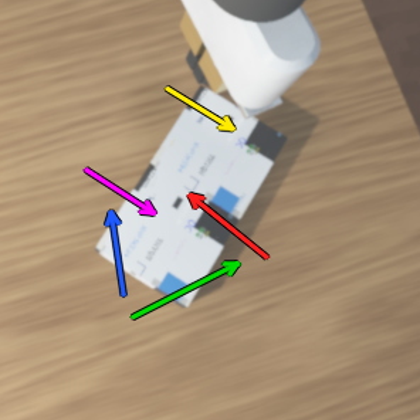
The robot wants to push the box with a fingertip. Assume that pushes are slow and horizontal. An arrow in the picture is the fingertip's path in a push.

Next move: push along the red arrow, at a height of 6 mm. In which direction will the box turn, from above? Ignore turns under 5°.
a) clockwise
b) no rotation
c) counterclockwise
b
